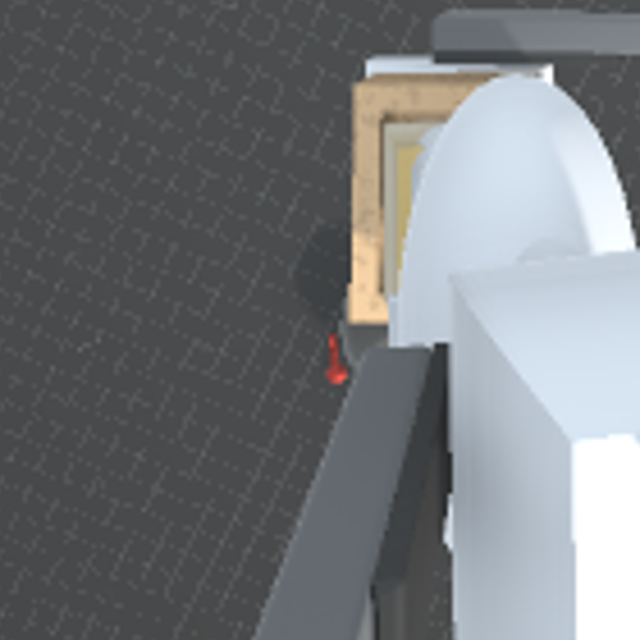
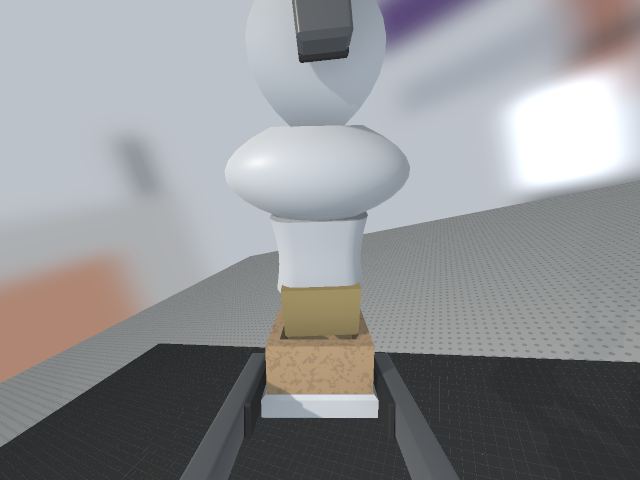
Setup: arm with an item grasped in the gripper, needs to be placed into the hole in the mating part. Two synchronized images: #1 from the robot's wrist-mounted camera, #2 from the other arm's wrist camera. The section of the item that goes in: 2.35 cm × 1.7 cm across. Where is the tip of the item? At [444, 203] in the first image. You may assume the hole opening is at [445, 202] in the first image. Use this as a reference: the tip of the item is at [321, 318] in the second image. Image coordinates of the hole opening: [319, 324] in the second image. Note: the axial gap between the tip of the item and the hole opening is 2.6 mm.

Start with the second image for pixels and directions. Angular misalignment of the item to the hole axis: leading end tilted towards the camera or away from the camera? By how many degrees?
away, 15°
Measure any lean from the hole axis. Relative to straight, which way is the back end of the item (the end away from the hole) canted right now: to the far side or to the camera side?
Camera side
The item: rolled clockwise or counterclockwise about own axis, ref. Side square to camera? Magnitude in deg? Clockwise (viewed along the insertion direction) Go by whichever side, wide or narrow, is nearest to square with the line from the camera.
counterclockwise, 1°
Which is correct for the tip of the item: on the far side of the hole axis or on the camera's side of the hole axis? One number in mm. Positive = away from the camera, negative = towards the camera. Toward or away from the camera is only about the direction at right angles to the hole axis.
-0.1
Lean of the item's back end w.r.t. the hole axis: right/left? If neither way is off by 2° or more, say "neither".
neither
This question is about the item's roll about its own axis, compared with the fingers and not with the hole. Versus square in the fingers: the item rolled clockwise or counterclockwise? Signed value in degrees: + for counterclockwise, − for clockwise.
0
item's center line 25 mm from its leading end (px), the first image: [476, 254]
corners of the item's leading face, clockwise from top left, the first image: [385, 127], [499, 118], [502, 278], [386, 292]
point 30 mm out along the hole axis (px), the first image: [415, 262]
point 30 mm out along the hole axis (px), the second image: [320, 241]
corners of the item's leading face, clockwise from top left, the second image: [291, 304], [349, 302], [356, 334], [287, 336]
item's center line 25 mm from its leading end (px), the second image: [319, 255]
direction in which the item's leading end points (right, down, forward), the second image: [0.02, 0.91, 0.41]
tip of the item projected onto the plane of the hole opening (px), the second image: [321, 325]
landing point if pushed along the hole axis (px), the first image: [446, 199]
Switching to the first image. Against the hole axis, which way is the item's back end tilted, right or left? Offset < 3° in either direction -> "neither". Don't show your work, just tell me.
right
